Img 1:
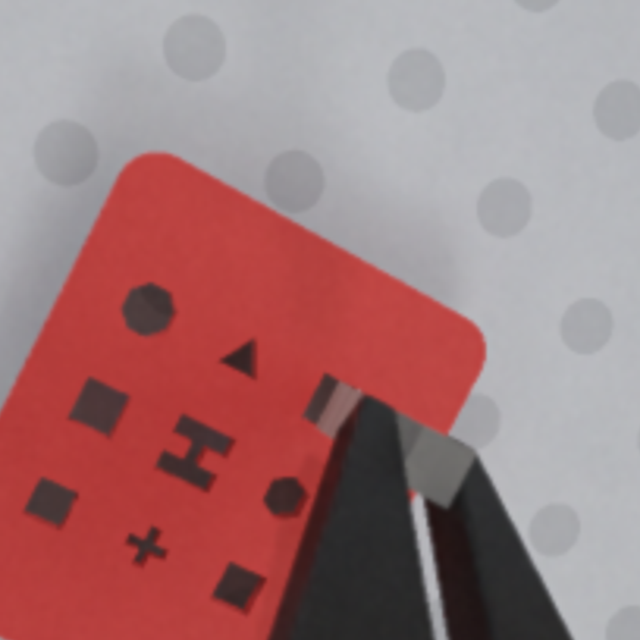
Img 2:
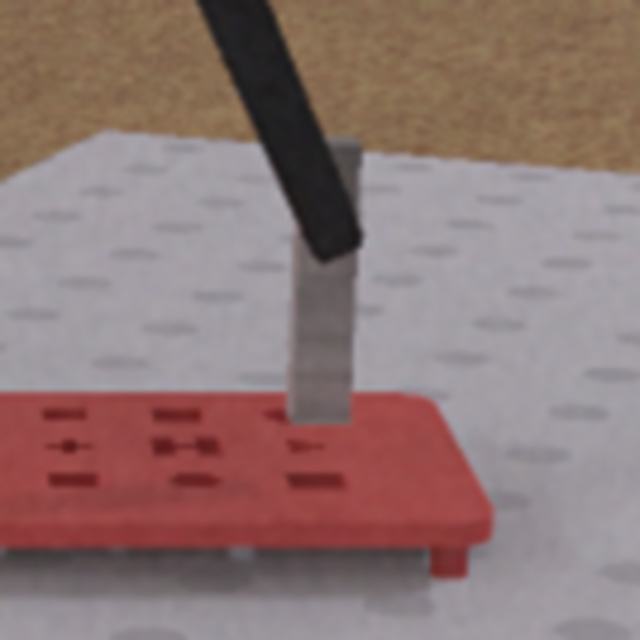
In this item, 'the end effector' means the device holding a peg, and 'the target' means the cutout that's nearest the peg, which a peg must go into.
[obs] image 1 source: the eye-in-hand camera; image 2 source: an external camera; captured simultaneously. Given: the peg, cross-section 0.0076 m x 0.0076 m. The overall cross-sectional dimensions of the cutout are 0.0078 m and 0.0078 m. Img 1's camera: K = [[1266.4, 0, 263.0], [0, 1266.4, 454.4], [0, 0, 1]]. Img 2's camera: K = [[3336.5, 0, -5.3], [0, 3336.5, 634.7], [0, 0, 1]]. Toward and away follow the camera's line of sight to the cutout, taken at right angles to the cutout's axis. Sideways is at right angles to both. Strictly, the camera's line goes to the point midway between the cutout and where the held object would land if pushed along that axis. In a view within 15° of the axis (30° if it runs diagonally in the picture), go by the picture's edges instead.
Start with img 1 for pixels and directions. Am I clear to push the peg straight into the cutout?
Yes. It's lined up and straight, so guide it straight in.
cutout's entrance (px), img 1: (334, 405)
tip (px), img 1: (349, 415)
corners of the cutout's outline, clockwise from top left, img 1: (324, 371), (367, 394), (344, 439), (300, 417)
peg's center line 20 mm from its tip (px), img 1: (393, 441)
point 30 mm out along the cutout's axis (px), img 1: (397, 443)
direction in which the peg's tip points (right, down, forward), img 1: [-0.22, -0.20, 0.96]
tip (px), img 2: (318, 417)
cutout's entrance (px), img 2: (316, 480)
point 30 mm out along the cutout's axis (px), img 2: (325, 255)
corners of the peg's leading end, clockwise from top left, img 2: (286, 409), (343, 409), (350, 425), (292, 425)
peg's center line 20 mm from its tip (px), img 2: (324, 266)
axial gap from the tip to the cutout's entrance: 8.5 mm
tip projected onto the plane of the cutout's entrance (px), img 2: (315, 480)
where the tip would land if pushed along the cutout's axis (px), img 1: (334, 406)
